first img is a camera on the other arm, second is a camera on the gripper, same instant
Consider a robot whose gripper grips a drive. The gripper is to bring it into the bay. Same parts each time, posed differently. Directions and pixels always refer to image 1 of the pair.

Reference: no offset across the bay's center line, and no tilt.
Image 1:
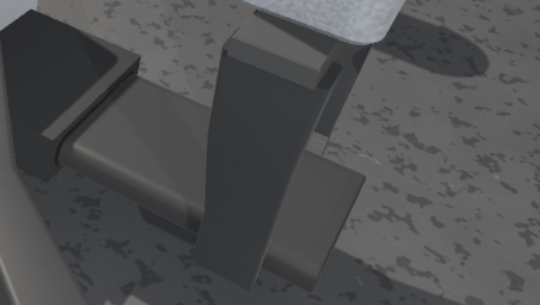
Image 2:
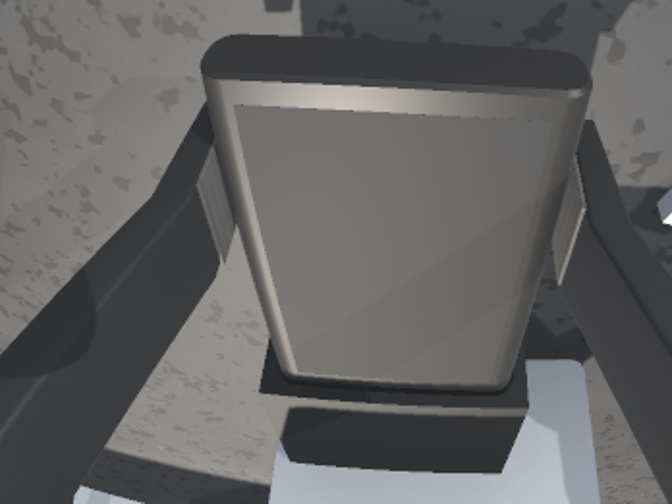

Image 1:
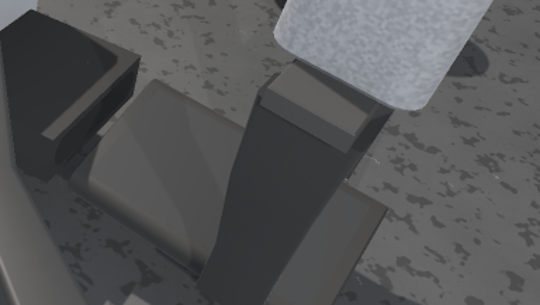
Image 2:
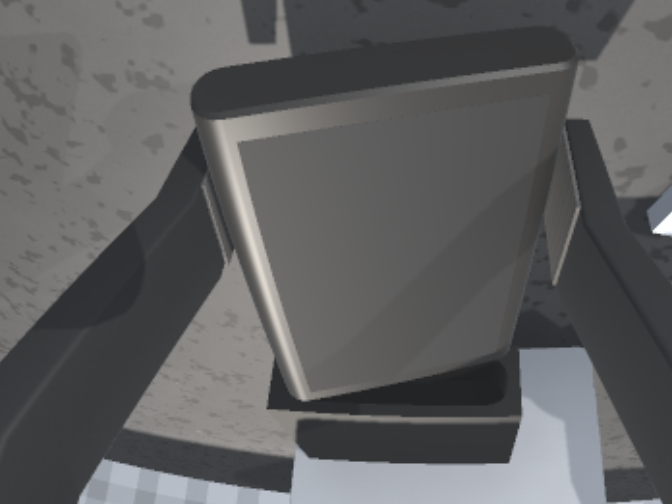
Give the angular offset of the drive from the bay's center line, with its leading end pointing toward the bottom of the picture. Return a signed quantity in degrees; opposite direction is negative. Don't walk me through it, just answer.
-5

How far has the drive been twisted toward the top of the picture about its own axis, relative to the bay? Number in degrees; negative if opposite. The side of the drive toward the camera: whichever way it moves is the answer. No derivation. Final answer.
-17

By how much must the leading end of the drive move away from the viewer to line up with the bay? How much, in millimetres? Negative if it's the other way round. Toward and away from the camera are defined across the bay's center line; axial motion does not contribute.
0.5

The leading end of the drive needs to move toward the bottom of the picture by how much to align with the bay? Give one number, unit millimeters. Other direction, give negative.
-2.7

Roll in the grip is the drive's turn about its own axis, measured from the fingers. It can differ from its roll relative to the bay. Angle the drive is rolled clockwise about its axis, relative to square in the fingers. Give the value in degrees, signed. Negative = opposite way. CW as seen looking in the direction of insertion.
-17
